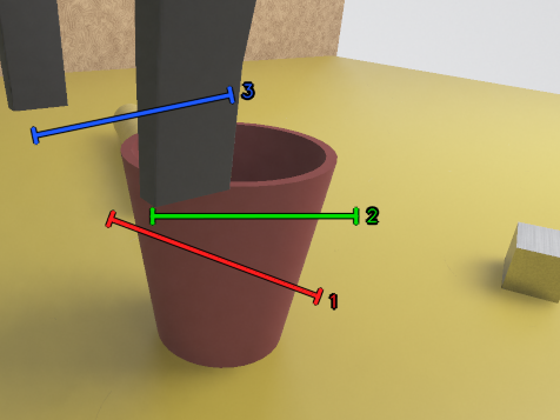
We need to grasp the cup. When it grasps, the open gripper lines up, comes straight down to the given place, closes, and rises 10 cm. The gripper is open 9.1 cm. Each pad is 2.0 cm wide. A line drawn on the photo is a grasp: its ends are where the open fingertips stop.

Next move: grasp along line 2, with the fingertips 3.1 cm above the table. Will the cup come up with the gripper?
No.
